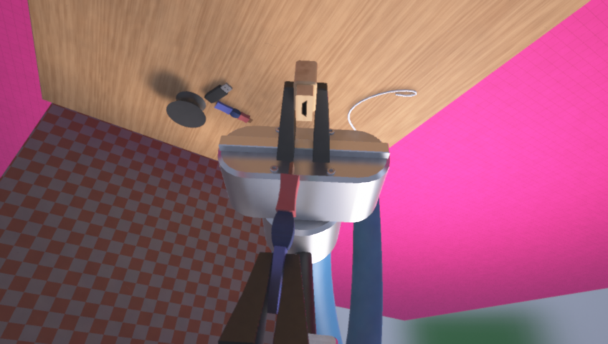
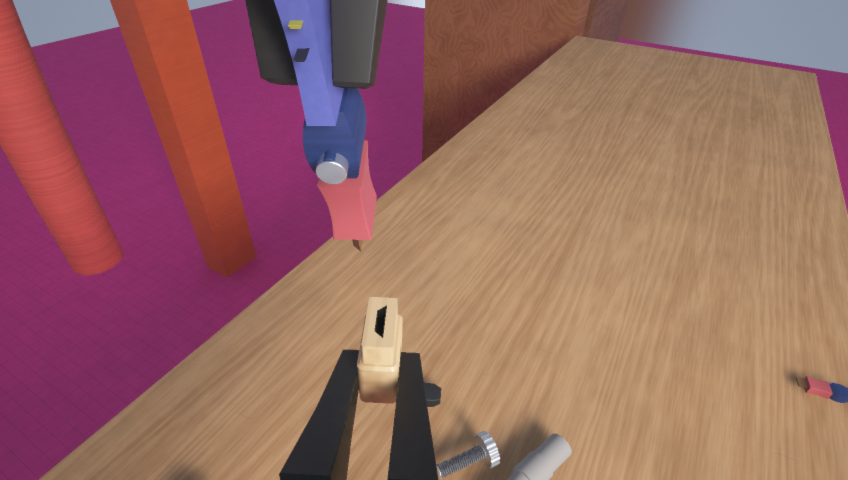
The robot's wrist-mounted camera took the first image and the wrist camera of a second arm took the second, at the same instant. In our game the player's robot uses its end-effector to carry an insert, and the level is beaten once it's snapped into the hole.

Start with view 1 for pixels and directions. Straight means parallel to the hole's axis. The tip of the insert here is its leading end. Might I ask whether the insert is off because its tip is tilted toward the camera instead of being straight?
Yes
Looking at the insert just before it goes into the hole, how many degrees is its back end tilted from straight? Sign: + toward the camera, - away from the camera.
-14°
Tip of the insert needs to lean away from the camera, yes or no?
Yes
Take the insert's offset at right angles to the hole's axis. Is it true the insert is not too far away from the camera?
No
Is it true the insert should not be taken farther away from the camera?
Yes
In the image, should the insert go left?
No
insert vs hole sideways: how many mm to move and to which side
3.7 mm, right
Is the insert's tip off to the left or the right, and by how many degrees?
The right, 3°
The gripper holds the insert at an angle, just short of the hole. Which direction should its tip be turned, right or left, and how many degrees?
Left, 3 degrees
